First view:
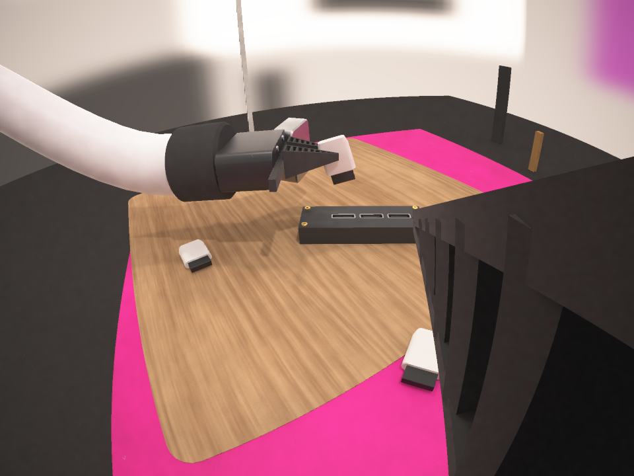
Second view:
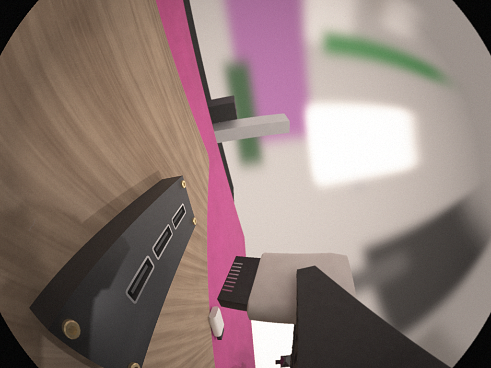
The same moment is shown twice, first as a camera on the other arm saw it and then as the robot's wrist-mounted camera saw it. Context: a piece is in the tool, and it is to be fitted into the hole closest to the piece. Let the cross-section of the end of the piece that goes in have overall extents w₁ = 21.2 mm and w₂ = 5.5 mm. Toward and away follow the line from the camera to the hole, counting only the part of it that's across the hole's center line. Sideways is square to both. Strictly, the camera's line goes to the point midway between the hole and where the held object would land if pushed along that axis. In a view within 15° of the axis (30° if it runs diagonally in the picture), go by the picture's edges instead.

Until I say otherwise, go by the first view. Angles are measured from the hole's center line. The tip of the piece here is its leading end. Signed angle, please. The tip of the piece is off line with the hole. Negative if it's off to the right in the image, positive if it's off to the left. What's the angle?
-15°
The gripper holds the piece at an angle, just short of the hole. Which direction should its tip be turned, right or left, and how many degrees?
Left, 15 degrees
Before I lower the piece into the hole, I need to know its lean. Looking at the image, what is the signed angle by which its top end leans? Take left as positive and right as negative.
15°
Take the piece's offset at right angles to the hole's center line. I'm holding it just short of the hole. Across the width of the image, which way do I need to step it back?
To the left.
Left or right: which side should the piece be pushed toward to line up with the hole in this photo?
left
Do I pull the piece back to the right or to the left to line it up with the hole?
left
